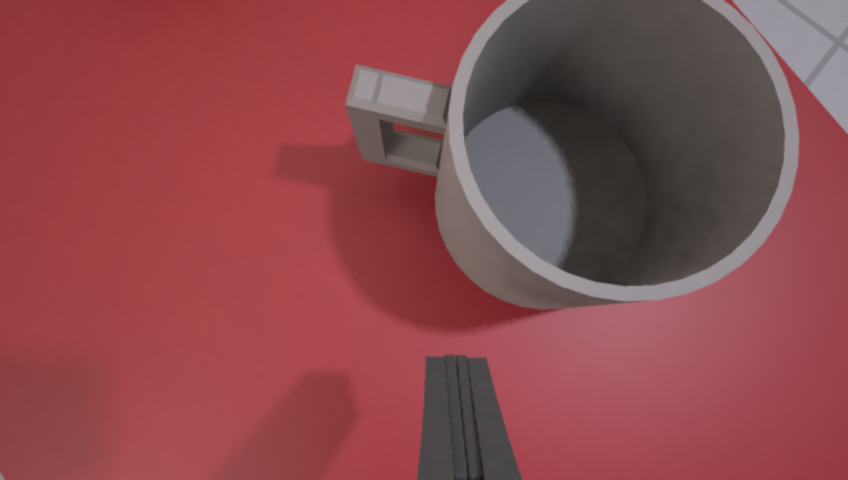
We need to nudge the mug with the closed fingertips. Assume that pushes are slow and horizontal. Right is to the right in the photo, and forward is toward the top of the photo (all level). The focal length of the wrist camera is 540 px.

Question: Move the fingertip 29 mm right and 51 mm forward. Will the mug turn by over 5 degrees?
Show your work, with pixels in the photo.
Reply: The push goes from (453, 384) to (566, 176).
In the photo, it goes mostly up.
The center of mass is at (551, 173). Projected to the push's height, it's at (592, 128).
The push's line passes through the center of mass.
Pushing up, through the center of mass, slides it with almost no turn.
Answer: No
